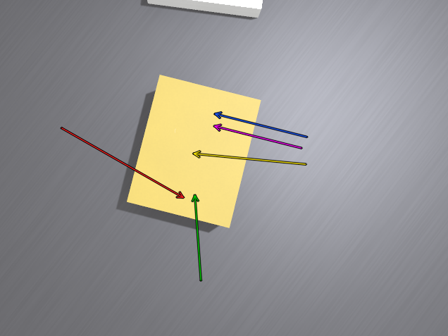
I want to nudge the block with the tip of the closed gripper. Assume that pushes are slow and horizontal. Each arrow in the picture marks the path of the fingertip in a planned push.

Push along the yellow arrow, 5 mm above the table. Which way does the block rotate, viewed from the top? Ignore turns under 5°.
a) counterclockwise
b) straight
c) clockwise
b
